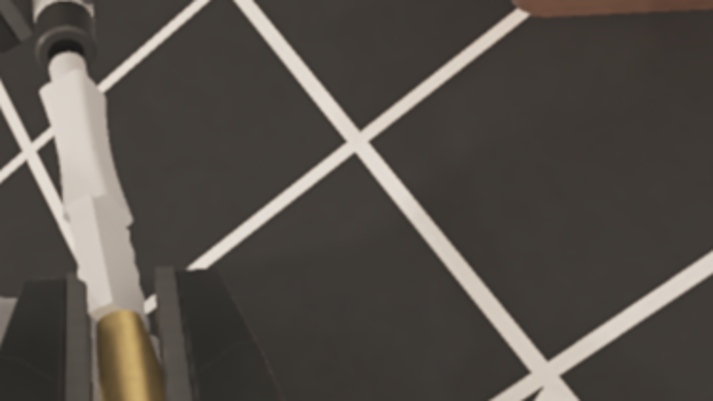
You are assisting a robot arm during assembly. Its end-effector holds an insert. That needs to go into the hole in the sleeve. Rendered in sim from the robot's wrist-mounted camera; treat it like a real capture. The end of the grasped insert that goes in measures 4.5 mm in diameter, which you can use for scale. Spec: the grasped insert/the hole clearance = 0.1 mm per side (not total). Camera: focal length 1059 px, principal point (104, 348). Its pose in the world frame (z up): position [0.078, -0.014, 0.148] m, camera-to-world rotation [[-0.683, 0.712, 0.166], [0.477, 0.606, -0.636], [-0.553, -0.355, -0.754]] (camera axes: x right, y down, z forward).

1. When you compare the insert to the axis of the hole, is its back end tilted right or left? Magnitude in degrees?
right, 5 deg
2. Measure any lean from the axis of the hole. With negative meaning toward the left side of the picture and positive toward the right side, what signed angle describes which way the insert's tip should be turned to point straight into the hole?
+5°
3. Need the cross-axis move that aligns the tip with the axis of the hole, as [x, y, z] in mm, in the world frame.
[0.0, 0.0, 0.1]
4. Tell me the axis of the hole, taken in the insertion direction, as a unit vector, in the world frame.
[-0.41, -0.90, -0.16]
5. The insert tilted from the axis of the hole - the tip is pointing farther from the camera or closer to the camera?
closer
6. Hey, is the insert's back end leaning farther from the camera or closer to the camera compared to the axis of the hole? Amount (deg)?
farther, 8 deg
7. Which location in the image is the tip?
(66, 65)
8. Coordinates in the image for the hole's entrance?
(66, 54)
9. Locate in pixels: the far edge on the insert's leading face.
(67, 78)
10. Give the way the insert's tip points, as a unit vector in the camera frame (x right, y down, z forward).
[-0.16, -0.84, 0.51]
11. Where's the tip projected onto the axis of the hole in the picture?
(66, 65)
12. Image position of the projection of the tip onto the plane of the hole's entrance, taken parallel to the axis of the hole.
(66, 54)
